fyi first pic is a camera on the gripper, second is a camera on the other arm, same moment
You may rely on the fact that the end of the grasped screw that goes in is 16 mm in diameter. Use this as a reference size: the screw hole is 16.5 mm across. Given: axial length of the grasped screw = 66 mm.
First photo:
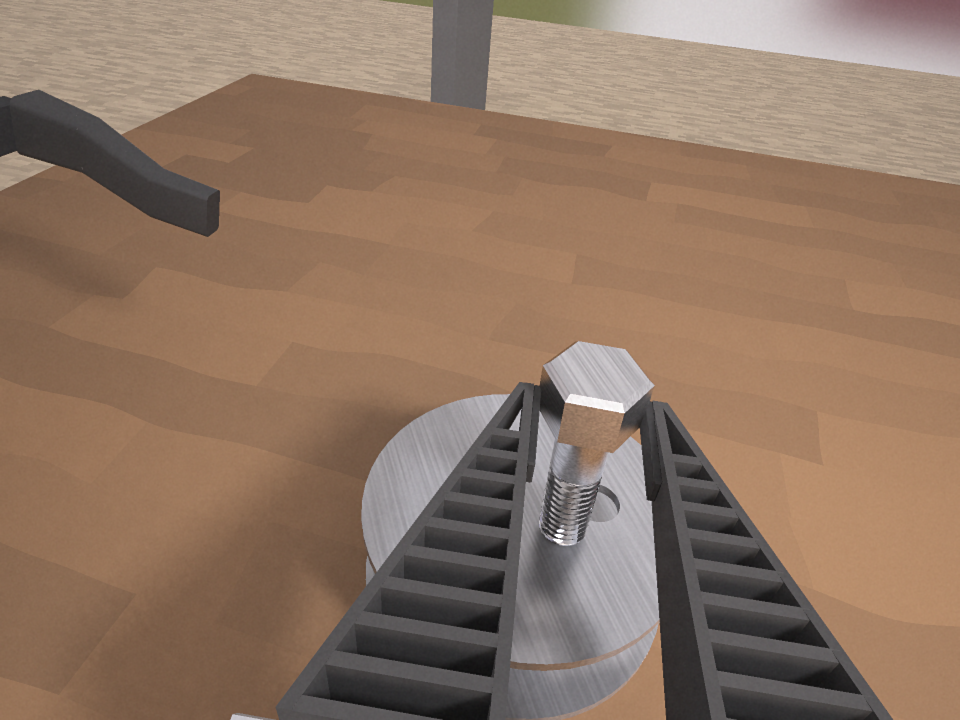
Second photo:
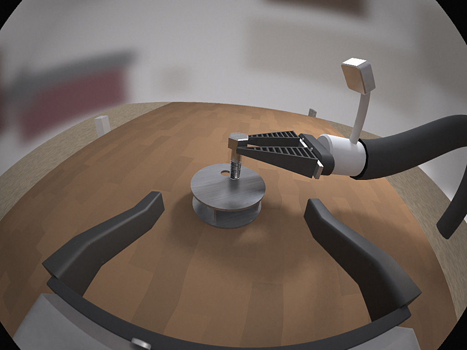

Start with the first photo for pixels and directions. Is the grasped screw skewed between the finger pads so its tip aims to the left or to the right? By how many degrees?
1° right

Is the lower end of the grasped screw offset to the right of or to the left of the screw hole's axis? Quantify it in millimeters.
8.2 mm left

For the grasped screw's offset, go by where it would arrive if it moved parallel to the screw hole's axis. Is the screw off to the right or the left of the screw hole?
It's off to the left.

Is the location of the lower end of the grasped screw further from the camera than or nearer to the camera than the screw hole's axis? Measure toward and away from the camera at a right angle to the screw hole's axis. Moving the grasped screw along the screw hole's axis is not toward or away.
Nearer

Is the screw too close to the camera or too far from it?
Too close
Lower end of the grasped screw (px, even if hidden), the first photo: [562, 526]
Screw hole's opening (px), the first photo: [595, 502]
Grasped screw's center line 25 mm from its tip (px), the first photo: [574, 475]
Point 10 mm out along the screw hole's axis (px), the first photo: [601, 482]
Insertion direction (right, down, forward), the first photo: [-0.07, 0.77, 0.63]
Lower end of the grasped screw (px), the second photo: [234, 177]
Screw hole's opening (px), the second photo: [225, 173]
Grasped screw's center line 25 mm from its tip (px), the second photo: [235, 162]
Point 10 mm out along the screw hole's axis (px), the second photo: [226, 167]
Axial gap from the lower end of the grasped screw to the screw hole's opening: 1.4 mm
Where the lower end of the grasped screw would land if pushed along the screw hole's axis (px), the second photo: [234, 177]
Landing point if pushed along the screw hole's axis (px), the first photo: [561, 528]

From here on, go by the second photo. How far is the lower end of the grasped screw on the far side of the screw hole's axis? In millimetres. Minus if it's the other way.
-11.0

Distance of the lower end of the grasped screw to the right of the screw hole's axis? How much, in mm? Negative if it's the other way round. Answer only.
13.4

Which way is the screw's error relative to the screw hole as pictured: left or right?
Right
